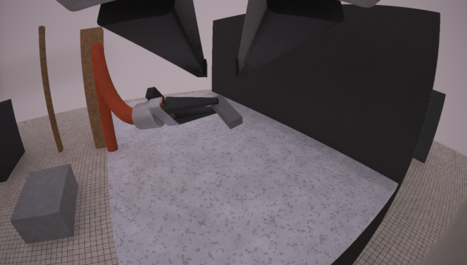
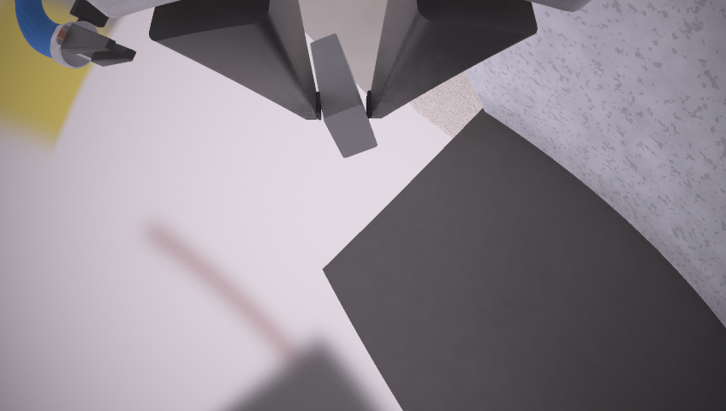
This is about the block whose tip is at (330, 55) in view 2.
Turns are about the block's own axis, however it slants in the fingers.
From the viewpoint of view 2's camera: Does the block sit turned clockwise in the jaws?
no
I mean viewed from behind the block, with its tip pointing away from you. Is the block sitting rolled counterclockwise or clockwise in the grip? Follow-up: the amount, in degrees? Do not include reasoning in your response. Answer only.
counterclockwise, 19 degrees
